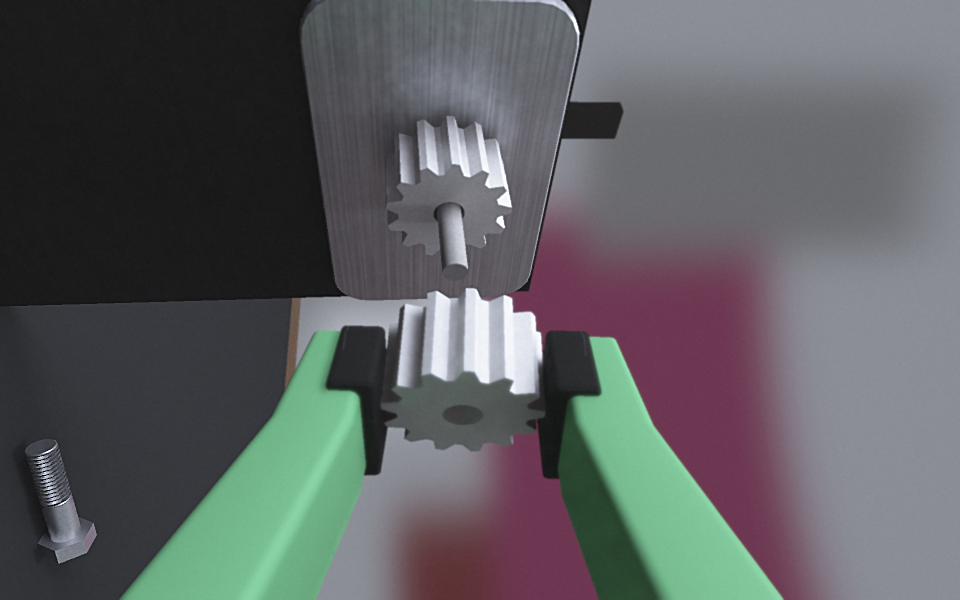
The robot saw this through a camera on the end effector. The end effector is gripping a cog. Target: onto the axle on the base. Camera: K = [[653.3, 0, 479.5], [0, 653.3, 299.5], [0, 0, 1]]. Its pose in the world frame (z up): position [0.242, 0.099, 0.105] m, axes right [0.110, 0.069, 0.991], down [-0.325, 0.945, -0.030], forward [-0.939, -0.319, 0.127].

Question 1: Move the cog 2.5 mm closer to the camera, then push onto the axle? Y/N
No. That move goes the wrong way. Swing the cog's rear end 6 deg right, pivoting on its leading end. Shift the cog 2.5 mm farther from the camera. Then slide it straight on.

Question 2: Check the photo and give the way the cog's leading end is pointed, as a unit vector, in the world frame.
[-0.33, -0.94, 0.11]

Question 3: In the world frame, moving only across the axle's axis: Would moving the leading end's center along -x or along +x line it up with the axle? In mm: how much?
-x, 2.4 mm

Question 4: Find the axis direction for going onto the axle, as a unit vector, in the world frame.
[-0.34, -0.94, 0.00]
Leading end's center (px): [464, 336]
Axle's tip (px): [455, 272]
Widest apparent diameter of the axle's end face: 26 px
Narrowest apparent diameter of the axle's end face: 17 px
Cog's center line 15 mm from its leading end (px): [462, 412]
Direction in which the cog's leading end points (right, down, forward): [0.01, -0.78, 0.62]
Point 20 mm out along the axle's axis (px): [464, 358]

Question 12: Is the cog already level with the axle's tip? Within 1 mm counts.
No
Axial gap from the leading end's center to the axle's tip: 17.1 mm
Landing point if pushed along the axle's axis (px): [456, 263]
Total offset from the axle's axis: 2.5 mm
